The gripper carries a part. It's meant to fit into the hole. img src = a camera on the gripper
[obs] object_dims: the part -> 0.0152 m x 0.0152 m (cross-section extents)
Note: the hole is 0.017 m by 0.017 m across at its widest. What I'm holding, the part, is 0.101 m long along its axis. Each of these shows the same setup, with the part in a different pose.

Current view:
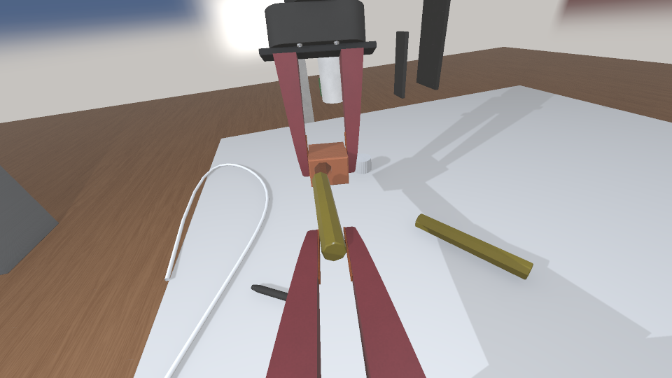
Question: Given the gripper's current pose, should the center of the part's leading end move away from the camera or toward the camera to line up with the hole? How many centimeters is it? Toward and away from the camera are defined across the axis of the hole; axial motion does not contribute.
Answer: Toward, 0.46 cm
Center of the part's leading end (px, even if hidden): (320, 179)
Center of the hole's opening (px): (323, 170)

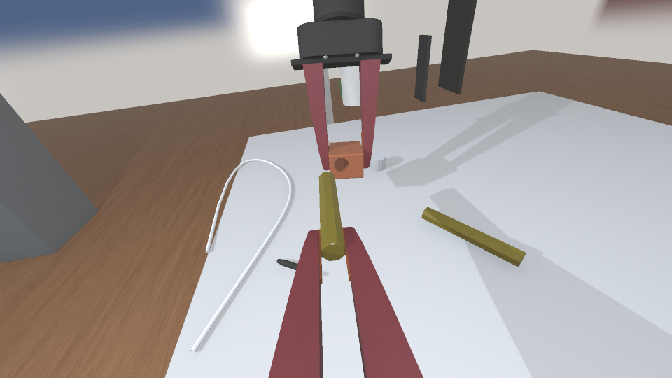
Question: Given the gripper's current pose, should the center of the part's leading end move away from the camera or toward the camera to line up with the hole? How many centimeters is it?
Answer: Away, 0.61 cm
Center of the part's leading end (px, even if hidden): (327, 178)
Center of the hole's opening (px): (341, 164)

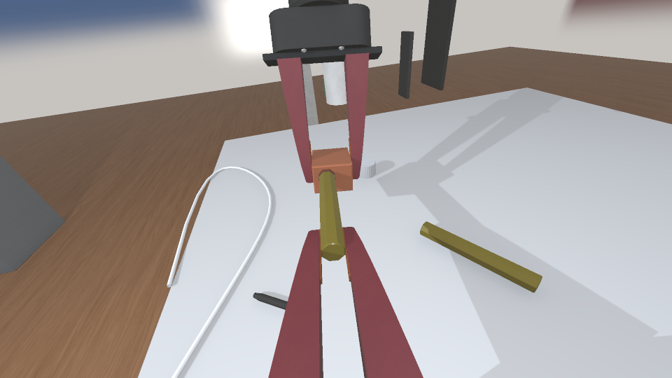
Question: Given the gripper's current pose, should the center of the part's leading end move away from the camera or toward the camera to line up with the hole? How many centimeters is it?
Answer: 0.00 cm
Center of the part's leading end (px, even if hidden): (327, 178)
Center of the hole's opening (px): (326, 177)
